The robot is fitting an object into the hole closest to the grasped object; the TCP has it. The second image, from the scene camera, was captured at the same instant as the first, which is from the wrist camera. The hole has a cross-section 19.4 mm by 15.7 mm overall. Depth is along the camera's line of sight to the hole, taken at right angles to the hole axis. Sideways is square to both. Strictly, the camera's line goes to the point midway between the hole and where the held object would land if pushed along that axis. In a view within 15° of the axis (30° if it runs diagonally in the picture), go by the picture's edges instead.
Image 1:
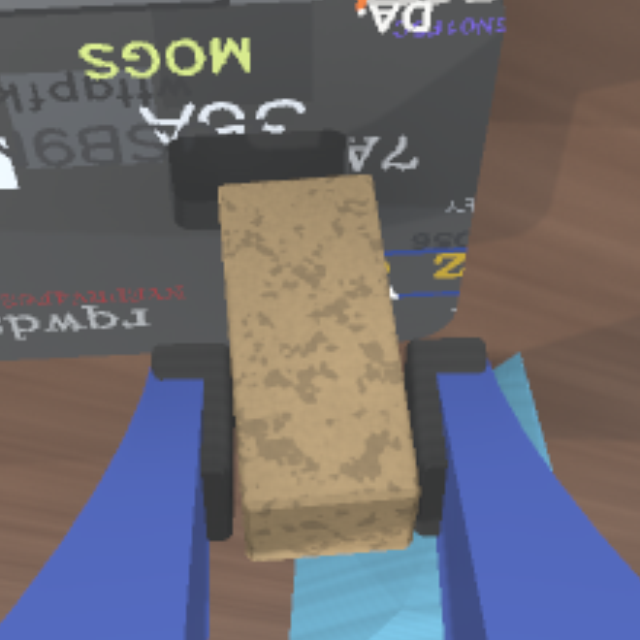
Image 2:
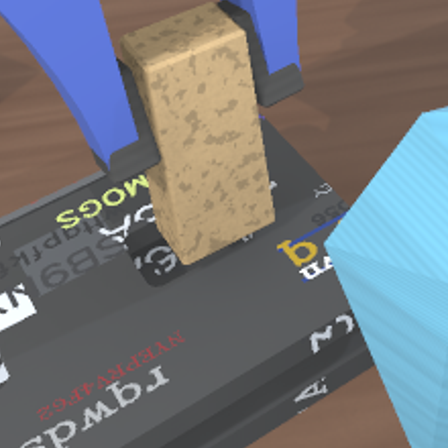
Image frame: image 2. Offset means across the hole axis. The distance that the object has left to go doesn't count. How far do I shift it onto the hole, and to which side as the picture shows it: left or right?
5 mm to the left
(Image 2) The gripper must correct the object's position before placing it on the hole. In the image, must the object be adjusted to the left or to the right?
To the left
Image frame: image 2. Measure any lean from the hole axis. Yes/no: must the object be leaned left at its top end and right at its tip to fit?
yes
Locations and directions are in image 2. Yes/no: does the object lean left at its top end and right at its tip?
no
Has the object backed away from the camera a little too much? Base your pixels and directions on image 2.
No
